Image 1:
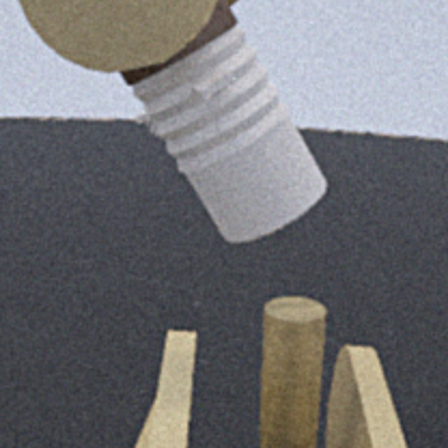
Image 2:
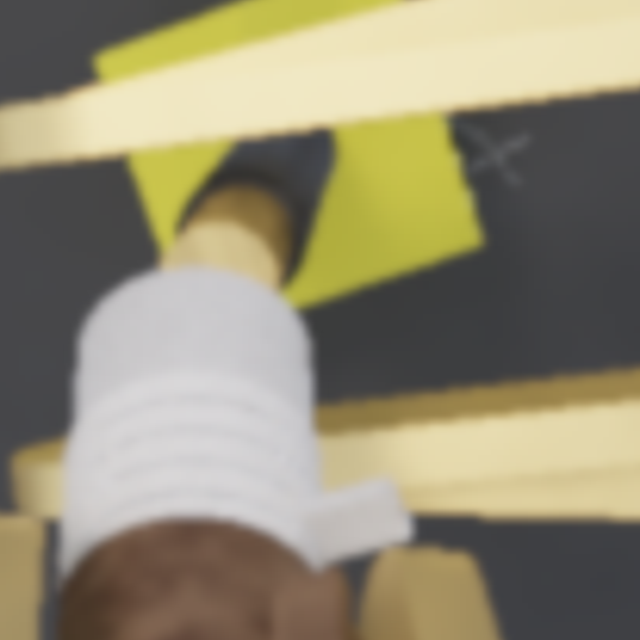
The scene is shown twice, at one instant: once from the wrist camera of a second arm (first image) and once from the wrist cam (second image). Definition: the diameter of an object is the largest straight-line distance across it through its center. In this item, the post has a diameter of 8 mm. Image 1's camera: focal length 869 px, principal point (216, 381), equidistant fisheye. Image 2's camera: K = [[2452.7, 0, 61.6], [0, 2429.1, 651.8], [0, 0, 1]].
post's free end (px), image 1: (295, 309)
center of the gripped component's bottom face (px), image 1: (276, 211)
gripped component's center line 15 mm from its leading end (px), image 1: (216, 108)
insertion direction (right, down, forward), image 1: [-0.01, 0.88, 0.48]
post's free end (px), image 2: (217, 282)
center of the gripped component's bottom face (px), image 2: (193, 355)
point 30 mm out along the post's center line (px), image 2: (179, 352)
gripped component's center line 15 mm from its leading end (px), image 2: (192, 516)
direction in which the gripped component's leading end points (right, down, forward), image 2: [0.04, -0.72, 0.69]
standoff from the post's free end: 0.0129 m
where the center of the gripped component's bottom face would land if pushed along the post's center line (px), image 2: (208, 325)
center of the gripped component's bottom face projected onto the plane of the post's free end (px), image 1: (272, 305)

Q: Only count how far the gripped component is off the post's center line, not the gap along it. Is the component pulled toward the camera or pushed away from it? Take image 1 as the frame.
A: pushed

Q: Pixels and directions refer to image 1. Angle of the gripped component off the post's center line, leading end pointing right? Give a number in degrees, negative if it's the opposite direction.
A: 30
